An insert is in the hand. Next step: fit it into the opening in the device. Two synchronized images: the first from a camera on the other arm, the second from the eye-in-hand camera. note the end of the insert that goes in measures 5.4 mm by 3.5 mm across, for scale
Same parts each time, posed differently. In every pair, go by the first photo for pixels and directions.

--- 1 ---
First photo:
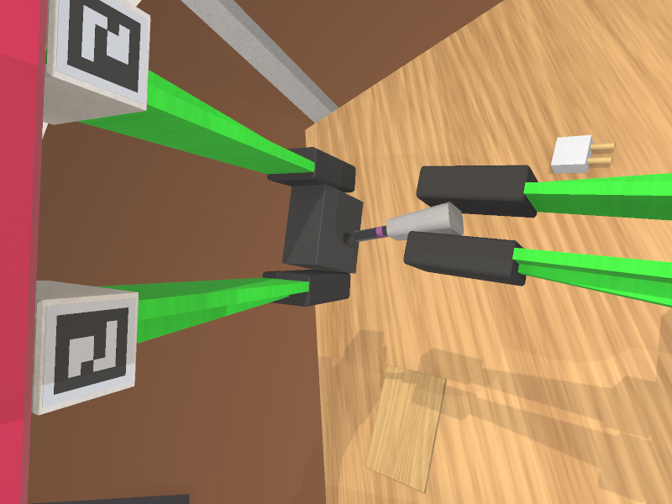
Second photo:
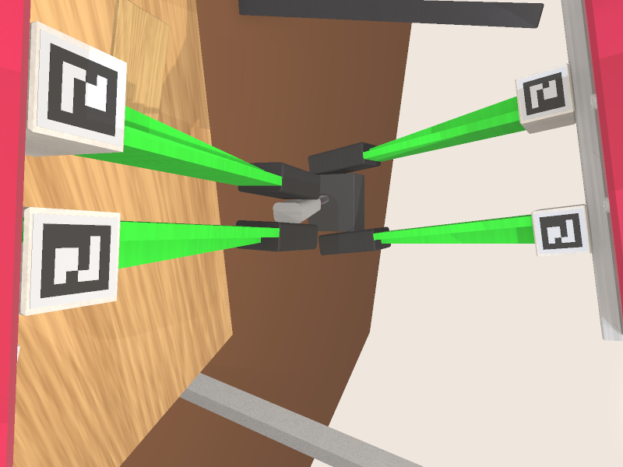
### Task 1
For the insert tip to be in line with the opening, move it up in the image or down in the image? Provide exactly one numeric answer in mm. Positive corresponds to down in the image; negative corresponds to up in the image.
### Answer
1
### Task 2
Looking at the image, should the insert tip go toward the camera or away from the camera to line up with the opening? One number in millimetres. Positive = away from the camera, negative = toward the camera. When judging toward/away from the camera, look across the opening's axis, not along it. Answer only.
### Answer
4
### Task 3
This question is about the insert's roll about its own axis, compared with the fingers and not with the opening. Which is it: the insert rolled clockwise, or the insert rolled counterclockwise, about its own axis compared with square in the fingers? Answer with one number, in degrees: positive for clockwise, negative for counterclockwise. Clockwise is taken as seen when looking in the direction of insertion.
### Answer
0.0

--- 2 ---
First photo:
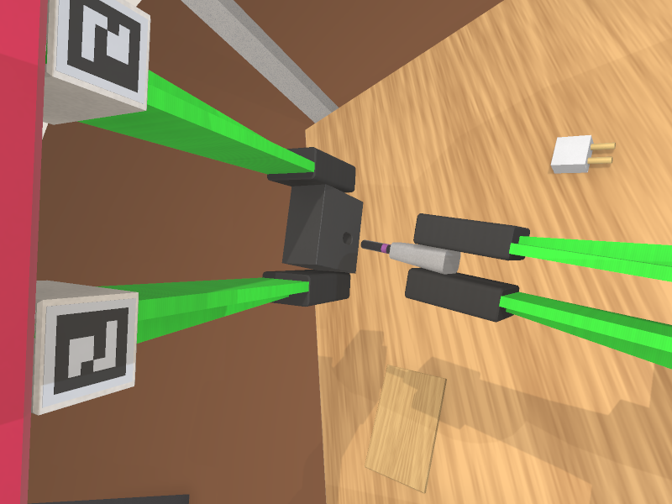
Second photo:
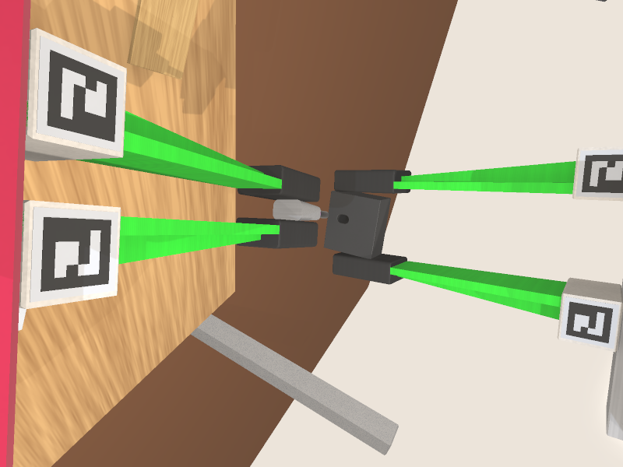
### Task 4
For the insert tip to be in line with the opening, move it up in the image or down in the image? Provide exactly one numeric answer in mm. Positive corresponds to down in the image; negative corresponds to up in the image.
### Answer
-2
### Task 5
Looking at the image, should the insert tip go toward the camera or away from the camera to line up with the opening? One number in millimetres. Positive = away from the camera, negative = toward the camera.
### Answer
-9
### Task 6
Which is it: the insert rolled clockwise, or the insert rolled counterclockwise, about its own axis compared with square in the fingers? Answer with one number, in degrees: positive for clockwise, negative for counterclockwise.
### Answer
0.0

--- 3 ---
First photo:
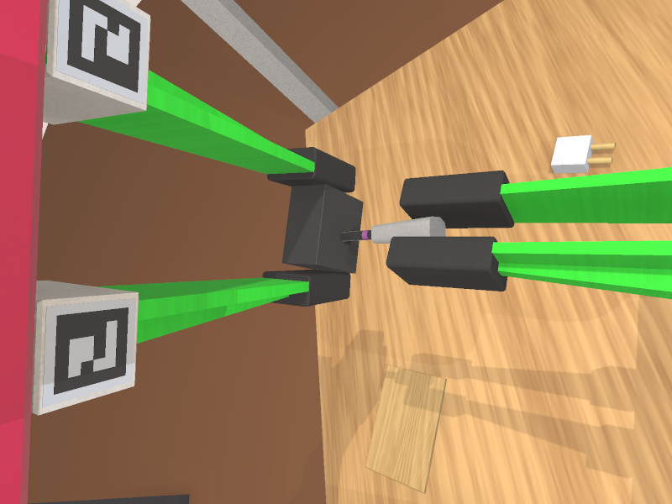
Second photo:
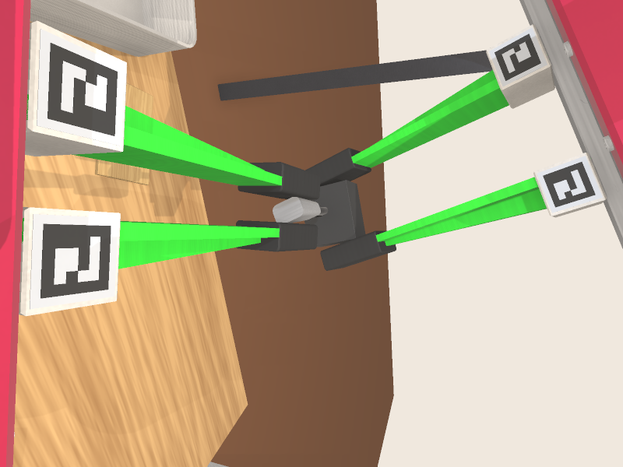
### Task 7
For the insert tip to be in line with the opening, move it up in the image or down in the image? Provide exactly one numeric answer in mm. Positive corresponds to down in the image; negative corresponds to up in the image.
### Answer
1
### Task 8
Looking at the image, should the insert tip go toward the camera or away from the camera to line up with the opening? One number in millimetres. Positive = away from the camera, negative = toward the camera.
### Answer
3
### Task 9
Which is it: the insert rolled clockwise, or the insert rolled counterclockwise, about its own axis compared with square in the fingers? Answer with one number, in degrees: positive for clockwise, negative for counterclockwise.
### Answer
-24.5

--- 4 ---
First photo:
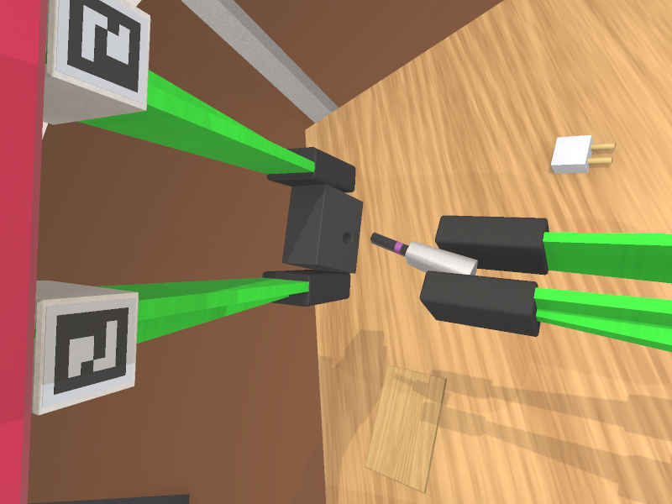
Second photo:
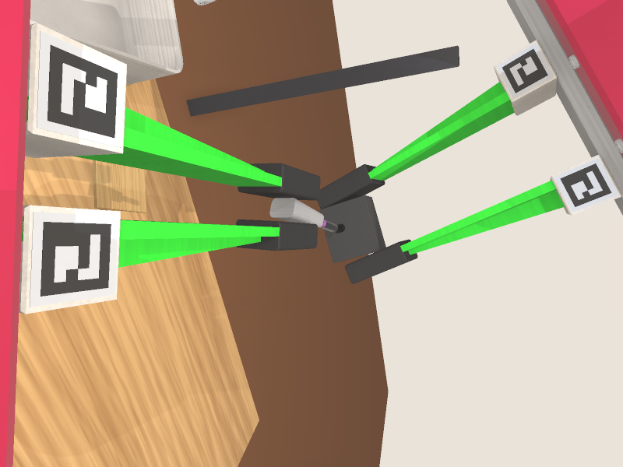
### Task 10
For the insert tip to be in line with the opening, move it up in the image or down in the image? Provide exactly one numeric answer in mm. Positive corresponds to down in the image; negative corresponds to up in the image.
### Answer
0
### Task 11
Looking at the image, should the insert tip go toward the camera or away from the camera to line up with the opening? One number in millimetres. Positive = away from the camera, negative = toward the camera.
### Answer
1
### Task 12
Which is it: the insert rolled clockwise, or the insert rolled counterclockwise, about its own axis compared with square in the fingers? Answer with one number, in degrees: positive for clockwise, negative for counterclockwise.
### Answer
-1.6

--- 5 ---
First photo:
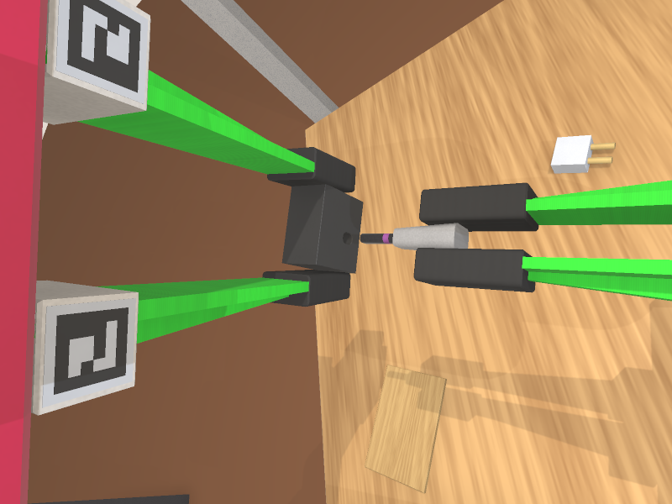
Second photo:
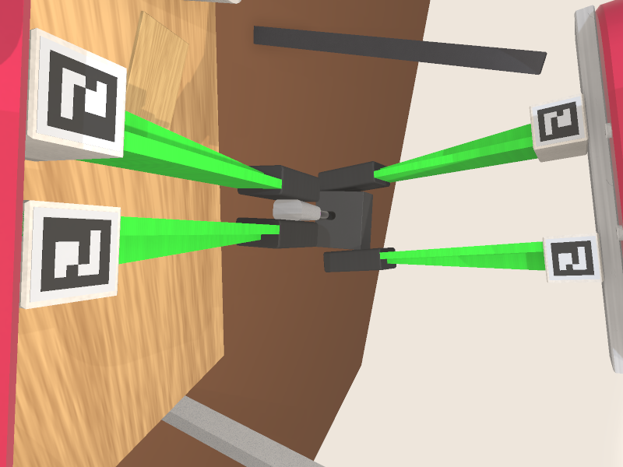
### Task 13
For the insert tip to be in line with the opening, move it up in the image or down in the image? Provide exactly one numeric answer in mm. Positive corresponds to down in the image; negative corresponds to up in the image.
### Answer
0
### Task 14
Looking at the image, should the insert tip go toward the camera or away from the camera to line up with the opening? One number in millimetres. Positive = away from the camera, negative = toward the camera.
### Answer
0
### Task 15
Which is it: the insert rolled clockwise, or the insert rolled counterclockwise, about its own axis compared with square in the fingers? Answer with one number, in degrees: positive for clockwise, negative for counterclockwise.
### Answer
0.0

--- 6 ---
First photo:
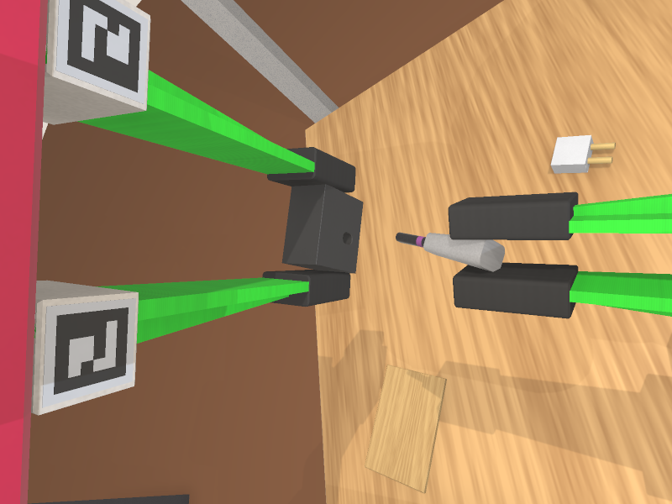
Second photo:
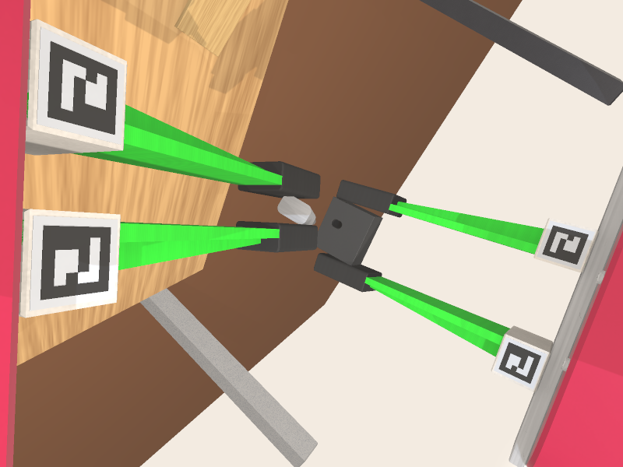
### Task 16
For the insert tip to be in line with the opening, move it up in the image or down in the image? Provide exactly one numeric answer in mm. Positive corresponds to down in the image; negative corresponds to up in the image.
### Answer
0
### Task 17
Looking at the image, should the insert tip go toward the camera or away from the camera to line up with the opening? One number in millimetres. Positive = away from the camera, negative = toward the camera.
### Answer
-6
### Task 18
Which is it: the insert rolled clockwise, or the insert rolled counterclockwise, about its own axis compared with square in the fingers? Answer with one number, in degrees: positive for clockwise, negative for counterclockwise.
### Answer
27.4
